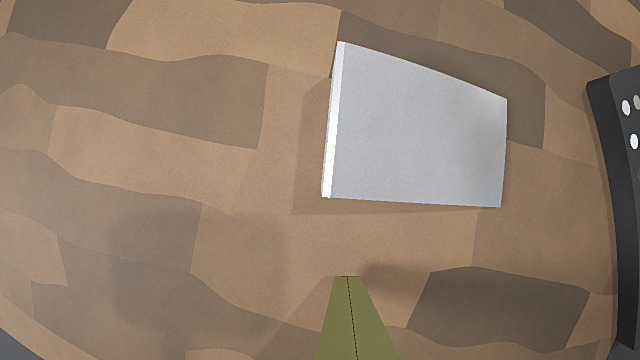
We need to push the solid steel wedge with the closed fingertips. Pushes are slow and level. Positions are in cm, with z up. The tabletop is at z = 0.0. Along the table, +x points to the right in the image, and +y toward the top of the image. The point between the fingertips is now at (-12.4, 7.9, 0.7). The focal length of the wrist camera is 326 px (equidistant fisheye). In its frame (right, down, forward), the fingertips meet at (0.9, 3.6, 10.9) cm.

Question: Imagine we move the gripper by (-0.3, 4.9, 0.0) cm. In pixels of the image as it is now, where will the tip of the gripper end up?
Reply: (339, 140)

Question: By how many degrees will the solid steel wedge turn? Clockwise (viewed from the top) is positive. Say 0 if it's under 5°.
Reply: 24

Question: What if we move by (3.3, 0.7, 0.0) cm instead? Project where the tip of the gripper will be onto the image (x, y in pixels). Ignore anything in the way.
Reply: (437, 261)

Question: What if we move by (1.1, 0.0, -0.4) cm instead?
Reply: (376, 279)

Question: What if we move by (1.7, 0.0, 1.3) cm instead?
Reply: (403, 295)

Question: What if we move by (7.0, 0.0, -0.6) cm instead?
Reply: (510, 266)

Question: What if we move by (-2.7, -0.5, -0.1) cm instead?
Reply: (270, 295)
